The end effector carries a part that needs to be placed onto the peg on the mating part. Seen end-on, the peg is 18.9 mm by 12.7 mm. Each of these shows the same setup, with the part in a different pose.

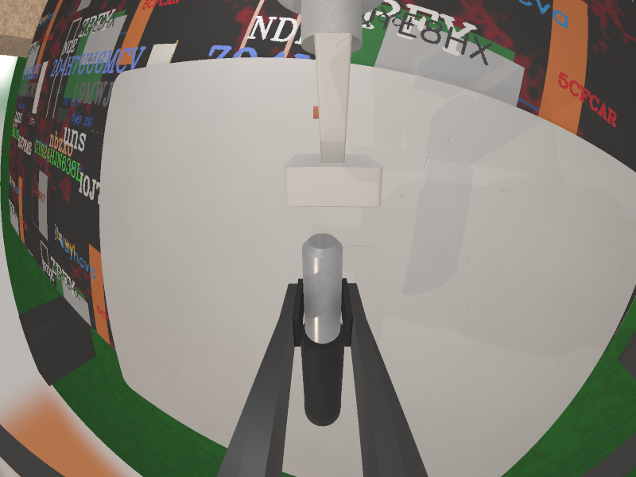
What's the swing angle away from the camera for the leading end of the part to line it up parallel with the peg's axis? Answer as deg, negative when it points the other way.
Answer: -5
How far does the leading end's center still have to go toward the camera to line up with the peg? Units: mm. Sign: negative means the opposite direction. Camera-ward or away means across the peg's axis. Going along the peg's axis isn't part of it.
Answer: -0.3
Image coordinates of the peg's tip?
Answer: (322, 240)
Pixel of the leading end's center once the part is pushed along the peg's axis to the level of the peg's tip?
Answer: (331, 240)

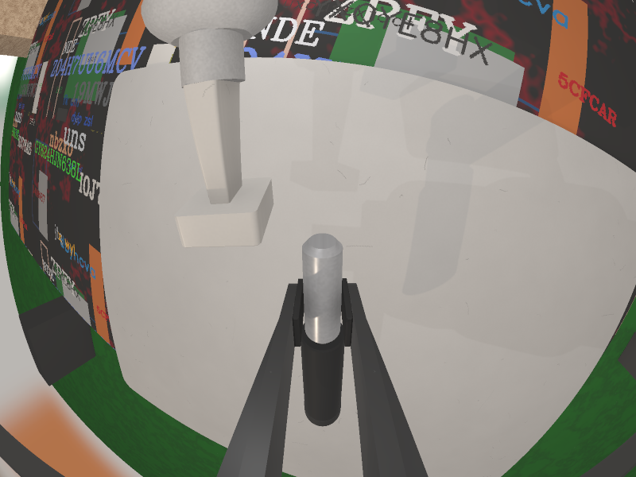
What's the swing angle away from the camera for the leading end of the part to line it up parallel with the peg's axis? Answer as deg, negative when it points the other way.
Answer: -11
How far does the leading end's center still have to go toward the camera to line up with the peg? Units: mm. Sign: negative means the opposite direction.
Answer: 5.9
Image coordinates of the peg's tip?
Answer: (322, 240)
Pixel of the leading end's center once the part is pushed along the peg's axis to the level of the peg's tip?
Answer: (233, 239)

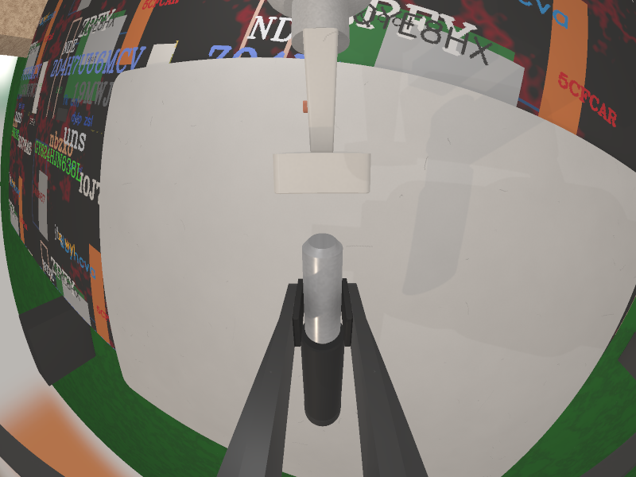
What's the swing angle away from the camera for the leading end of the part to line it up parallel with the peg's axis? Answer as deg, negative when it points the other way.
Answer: 0
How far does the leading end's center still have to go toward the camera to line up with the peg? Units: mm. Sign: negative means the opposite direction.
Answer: 0.0
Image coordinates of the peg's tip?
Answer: (322, 240)
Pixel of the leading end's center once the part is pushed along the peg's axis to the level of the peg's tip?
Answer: (322, 240)

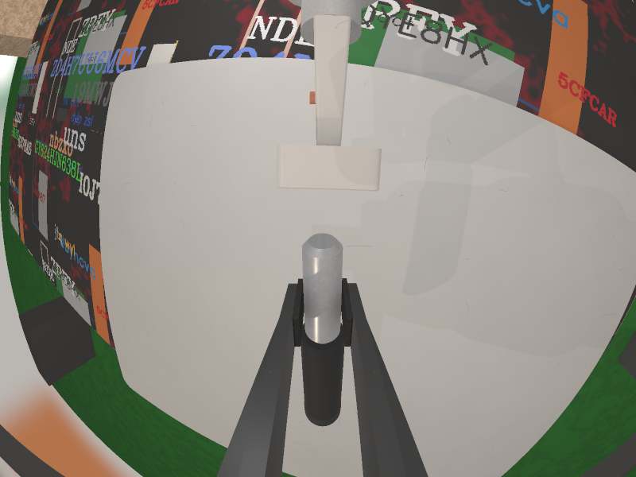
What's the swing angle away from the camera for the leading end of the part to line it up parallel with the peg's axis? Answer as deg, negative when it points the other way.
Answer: 0
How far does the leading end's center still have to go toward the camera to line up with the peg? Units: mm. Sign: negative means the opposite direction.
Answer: -4.3
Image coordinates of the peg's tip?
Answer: (322, 240)
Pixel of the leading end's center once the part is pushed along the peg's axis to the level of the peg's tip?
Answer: (326, 245)

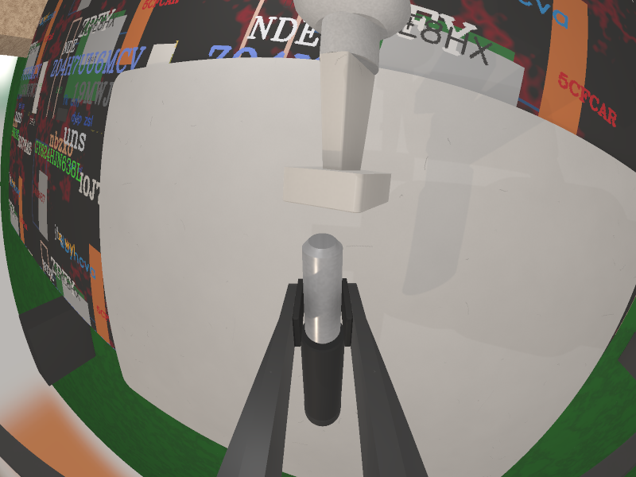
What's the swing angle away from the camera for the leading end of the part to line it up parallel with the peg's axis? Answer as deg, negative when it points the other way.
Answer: 2
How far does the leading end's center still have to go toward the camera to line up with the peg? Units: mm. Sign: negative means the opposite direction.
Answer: 3.8
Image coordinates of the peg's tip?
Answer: (322, 240)
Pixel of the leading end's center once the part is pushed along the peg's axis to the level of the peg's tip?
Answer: (339, 236)
